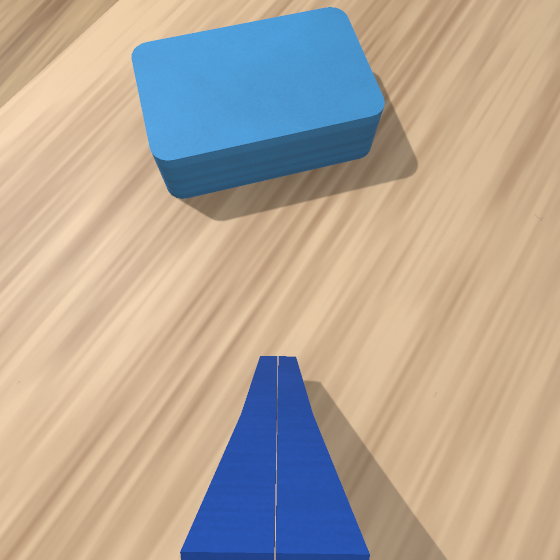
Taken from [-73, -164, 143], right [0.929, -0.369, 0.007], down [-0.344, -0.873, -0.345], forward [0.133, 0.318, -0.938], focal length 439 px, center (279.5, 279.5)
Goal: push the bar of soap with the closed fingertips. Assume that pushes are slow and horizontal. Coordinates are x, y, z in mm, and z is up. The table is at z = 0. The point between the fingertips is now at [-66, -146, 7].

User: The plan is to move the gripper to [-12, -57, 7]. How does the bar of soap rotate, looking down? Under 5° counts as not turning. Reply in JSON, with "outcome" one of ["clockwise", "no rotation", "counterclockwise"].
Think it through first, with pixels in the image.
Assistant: The push goes from [277, 372] to [321, 103].
In the image, it goes mostly up.
The center of mass is at [256, 102]. Projected to the push's height, it's at [257, 111].
The push's line passes right of the center of mass.
Pushing up, right of the center of mass, turns it counterclockwise.
Answer: {"outcome": "counterclockwise"}
